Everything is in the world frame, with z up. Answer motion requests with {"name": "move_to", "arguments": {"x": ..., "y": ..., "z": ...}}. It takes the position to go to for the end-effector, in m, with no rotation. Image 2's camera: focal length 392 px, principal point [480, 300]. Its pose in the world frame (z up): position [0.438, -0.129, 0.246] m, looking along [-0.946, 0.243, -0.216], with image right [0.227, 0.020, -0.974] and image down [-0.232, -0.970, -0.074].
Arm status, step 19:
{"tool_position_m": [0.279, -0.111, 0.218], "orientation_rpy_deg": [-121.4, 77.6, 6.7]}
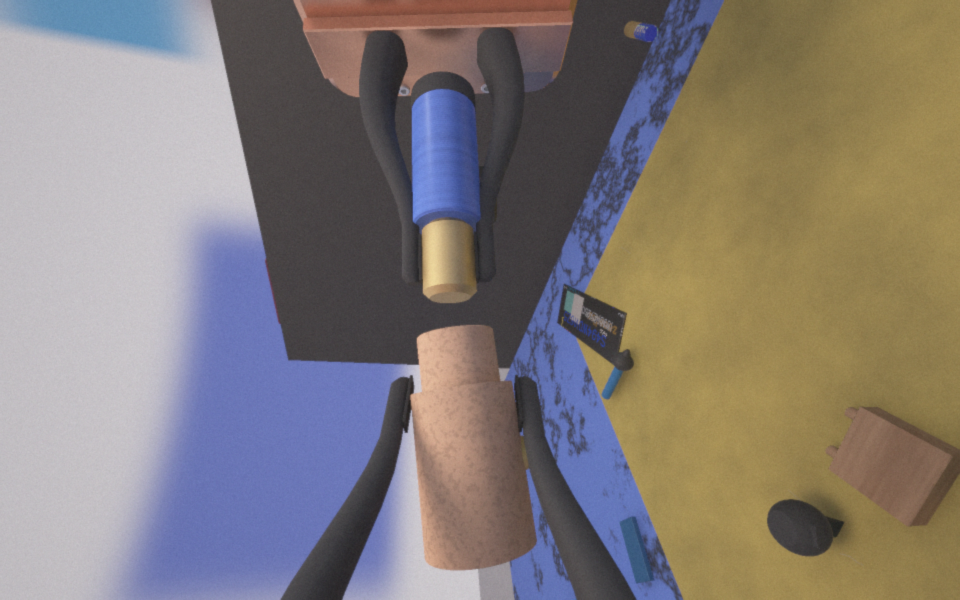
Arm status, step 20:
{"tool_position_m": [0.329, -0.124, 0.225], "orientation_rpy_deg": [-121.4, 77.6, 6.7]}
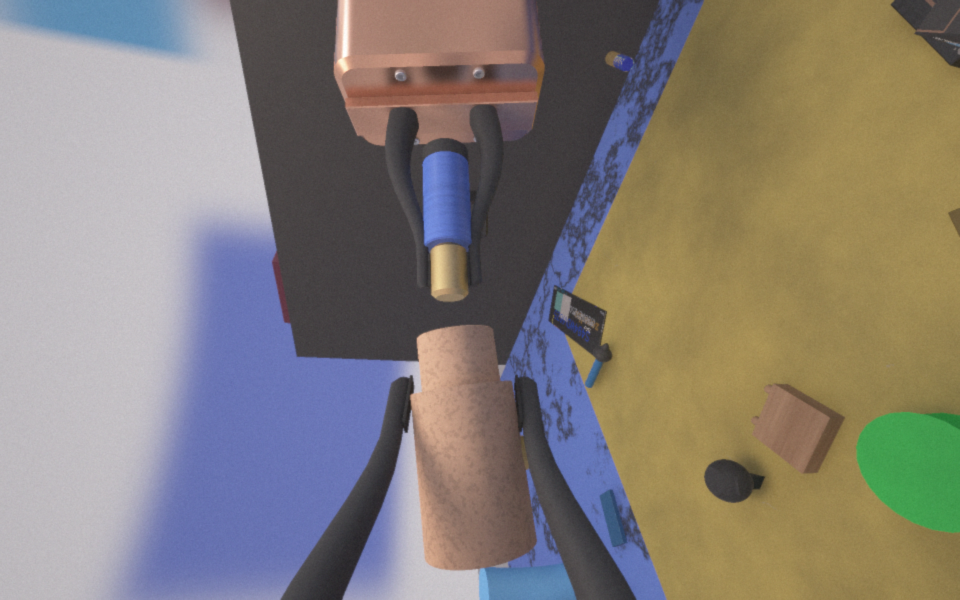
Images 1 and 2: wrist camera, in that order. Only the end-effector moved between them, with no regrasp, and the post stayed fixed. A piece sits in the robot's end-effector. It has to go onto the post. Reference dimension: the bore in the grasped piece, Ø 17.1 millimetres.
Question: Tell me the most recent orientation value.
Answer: [-121.4, 77.6, 6.7]
